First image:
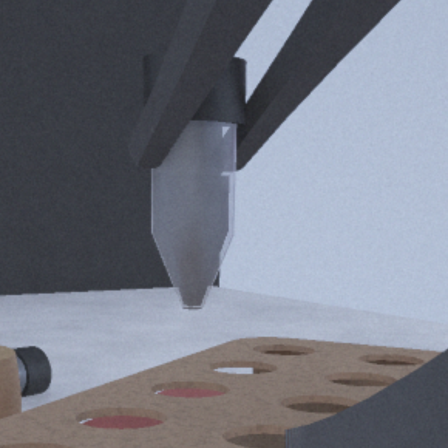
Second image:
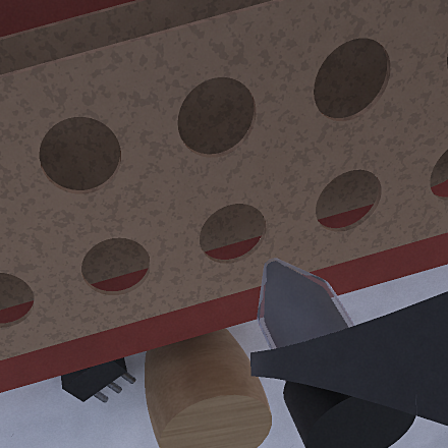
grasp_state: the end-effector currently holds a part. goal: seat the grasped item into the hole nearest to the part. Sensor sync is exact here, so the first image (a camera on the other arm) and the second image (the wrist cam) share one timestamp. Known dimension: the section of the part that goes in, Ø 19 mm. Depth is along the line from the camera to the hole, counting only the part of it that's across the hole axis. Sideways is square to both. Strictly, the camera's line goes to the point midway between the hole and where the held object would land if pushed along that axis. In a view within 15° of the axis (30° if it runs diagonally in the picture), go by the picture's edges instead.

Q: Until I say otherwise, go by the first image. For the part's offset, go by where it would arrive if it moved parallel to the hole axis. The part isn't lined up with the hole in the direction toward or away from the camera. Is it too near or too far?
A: Too near
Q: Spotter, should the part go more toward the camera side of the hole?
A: No
